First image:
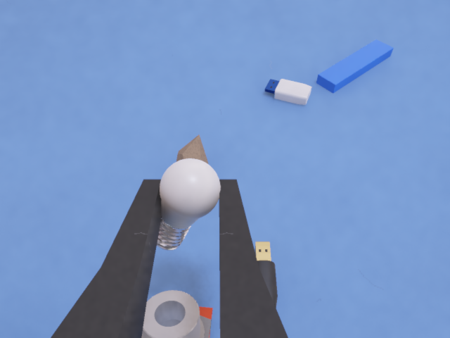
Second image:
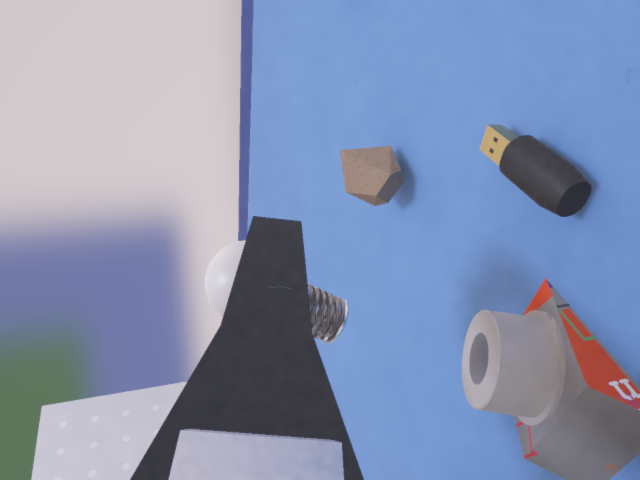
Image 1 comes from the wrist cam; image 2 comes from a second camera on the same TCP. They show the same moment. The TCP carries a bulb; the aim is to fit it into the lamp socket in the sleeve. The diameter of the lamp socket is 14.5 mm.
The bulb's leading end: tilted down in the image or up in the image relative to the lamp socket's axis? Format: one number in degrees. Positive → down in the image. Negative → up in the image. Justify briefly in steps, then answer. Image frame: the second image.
Leading end at [336, 321]
30 mm back along its center line: [244, 280]
If it were straight, that would be at [234, 306]
The difference has a component of 25.3 px up in the image
At about 3.57 px/mm, that's 25.3 / 3.57 = 7.1 mm
Its tail end leans asin(7.1 / 30) = 14° that way, so its leading end points down in the image
Final answer: 14
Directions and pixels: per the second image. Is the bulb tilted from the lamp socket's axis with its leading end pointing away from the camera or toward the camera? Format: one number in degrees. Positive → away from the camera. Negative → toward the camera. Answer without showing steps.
20
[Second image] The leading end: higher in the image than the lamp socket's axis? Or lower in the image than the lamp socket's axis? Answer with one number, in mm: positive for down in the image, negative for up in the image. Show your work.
Leading end at [336, 321], lamp socket at [478, 358]
Gap along the axis ≈ 40.8 mm
Pushed straight in, it lands at [475, 342]
Its miss has a component of 14.9 px up in the image
Scale that way ≈ 3.53 px/mm
Offset = 14.9 / 3.53 = 4.2 mm
Final answer: -4.2
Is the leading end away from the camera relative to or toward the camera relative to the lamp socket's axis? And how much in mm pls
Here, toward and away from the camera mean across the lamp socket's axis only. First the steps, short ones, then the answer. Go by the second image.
The second image: leading end at [336, 321], lamp socket at [478, 358]
The first image: leading end at [165, 238], lamp socket at [169, 313]
Let g be the gap along the axis, d the offset away from the second image's camera, and s the offset downward in the second image
s ≈ -4.2 mm
In the second image it looks 39.5 mm out along the axis: 0.94 g + 0.35 d + 0.01 s = 39.5
In the first image it looks 1.5 mm across the axis (right is positive): -0.53 d - 0.85 s = 1.5
Solving: g = 40.6 mm, d = 3.9 mm
Final answer: 3.9 mm away
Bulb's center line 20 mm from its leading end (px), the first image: [182, 205]
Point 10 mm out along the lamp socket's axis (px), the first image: [168, 298]
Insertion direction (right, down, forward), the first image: [0.00, 0.86, 0.51]
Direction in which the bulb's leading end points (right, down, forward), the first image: [-0.40, 0.75, 0.53]
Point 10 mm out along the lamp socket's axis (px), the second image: [443, 353]
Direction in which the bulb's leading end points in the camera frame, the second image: [0.86, 0.42, 0.30]
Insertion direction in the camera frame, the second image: [0.99, 0.15, 0.01]
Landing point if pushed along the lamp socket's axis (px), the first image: [172, 303]
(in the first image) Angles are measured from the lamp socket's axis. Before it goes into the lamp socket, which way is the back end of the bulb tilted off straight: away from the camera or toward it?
The back end is tilted 9° toward the camera.
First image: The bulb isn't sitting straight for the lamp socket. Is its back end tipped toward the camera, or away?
Toward
